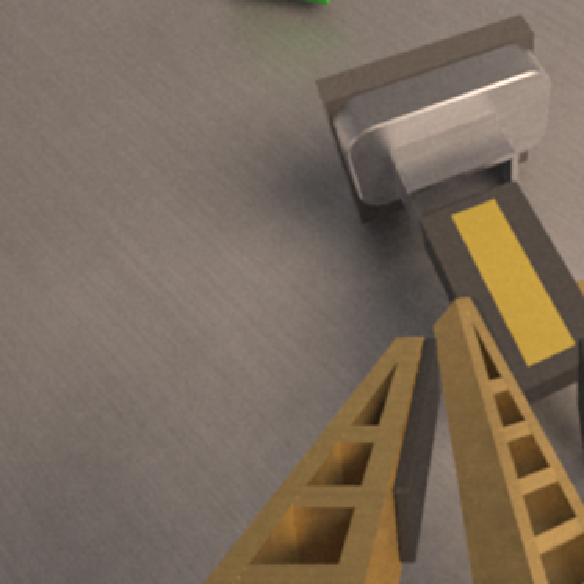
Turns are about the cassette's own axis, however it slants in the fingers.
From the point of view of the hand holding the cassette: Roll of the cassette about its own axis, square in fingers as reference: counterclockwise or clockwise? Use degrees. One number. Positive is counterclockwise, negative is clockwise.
32
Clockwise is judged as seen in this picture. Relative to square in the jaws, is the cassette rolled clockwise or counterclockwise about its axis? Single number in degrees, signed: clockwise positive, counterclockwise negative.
-32
